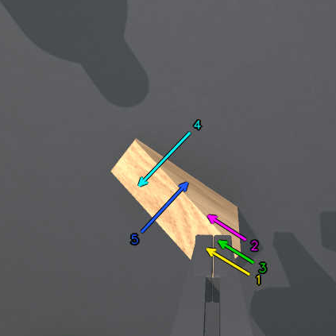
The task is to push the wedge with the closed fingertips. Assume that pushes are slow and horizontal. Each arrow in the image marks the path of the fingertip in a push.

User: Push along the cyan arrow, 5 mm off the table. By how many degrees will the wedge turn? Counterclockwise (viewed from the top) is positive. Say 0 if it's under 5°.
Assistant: 35
